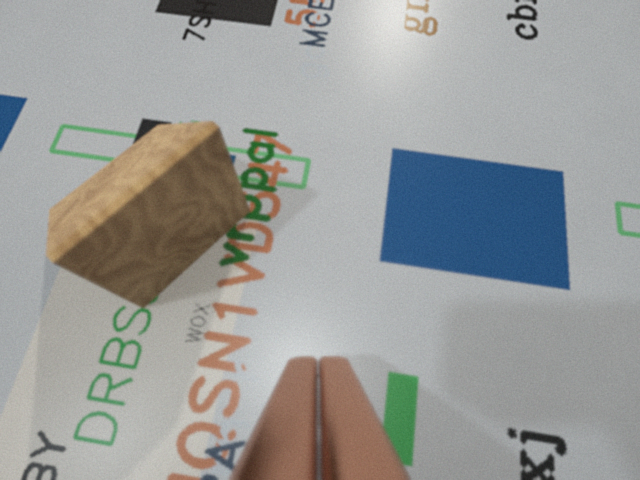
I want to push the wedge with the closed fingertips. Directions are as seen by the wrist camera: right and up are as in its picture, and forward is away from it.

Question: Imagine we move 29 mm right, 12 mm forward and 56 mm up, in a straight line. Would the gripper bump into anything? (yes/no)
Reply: no

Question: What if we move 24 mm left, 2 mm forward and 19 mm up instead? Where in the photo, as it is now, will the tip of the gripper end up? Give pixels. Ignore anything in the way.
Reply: (206, 272)
